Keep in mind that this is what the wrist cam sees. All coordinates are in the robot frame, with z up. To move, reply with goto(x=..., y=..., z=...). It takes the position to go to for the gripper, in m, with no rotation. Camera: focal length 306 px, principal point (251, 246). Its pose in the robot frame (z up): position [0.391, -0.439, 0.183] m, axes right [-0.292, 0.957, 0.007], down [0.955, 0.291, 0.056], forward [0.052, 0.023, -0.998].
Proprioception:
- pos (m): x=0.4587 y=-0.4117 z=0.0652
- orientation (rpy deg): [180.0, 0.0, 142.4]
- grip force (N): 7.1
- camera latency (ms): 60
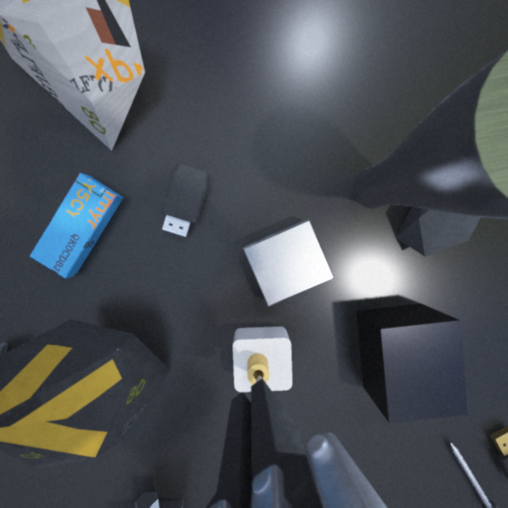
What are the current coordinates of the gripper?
x=0.4587 y=-0.4117 z=0.0652
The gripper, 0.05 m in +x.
goto(x=0.5087, y=-0.4117, z=0.0652)
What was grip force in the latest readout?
7.1 N
